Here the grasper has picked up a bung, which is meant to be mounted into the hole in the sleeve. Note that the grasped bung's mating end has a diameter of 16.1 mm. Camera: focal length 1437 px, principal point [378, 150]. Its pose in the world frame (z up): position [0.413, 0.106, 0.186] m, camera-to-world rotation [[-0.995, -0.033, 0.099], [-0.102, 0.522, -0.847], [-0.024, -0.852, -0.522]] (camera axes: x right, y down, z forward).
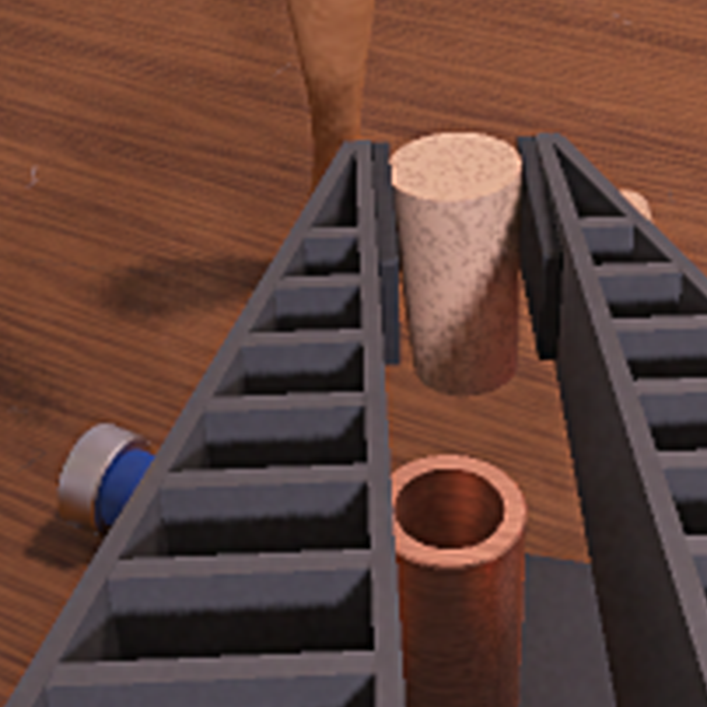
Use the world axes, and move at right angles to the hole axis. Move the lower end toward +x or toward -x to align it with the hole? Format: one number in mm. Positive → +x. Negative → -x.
2.4

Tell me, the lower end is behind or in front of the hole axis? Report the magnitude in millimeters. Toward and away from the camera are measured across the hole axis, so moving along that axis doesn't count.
In front, 3.8 mm

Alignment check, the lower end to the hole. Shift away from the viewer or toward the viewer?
Away

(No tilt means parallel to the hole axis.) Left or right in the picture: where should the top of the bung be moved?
Right

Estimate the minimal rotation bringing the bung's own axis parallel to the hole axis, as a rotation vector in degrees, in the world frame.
[-1, -3, 0]

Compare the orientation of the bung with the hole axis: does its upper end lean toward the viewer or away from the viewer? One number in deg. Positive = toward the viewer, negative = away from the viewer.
-1

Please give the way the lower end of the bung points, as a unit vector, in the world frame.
[-0.06, 0.02, -1.00]
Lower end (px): [465, 362]
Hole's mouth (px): [449, 507]
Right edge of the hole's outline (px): [505, 508]
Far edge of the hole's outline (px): [449, 468]
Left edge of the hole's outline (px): [393, 506]
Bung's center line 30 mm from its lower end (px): [454, 178]
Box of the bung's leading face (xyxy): [413, 330, 518, 396]
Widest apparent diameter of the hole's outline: 111 px
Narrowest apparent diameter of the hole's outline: 81 px
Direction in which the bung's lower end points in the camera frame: [0.08, 0.86, 0.50]
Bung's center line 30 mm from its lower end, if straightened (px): [467, 181]
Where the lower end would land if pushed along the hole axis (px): [464, 526]
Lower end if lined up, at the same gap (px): [449, 344]
